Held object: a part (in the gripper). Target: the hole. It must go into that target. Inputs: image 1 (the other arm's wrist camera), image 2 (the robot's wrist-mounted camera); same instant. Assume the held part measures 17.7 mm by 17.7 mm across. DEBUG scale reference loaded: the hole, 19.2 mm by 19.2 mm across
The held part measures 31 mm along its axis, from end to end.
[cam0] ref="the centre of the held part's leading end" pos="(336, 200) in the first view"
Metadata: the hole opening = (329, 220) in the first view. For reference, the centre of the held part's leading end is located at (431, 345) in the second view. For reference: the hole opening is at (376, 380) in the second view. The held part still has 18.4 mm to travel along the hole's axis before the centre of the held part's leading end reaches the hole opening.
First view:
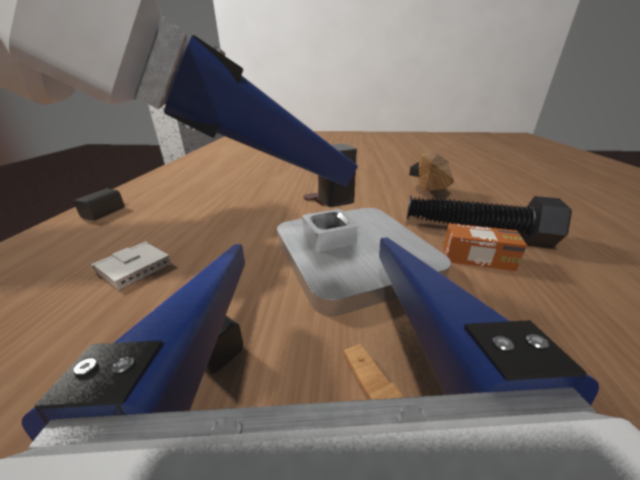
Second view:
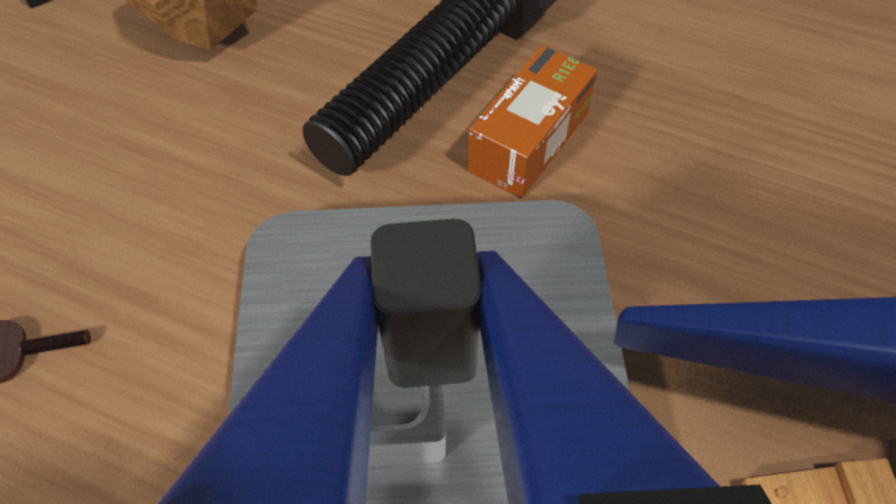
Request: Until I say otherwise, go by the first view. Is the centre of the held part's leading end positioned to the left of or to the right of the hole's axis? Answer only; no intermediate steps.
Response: Right

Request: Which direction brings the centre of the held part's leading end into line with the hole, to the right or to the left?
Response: Left

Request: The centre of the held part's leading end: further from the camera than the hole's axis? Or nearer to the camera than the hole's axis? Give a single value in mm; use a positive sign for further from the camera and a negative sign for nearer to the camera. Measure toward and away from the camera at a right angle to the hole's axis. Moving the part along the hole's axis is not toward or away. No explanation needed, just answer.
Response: -12

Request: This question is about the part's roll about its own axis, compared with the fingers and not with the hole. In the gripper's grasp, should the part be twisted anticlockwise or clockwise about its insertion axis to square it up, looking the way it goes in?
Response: Clockwise

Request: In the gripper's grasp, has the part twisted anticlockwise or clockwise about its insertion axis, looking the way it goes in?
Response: Anticlockwise

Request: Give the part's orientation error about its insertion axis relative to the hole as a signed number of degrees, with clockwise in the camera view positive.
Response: -1.8°

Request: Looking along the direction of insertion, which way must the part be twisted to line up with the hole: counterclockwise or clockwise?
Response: clockwise
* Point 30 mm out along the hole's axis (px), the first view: (329, 175)
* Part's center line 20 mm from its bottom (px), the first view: (336, 167)
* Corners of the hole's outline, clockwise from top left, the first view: (310, 216), (336, 212), (349, 223), (321, 229)
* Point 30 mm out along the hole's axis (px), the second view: (364, 315)
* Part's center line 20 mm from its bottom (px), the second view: (427, 294)
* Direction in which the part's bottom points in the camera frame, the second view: [0.02, 0.55, 0.84]
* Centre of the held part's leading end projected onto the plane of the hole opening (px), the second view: (432, 382)
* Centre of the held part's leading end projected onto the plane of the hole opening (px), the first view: (335, 228)

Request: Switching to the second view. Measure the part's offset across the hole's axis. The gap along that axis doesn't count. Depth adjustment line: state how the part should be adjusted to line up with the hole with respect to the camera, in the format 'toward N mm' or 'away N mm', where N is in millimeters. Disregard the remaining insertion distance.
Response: away 2 mm
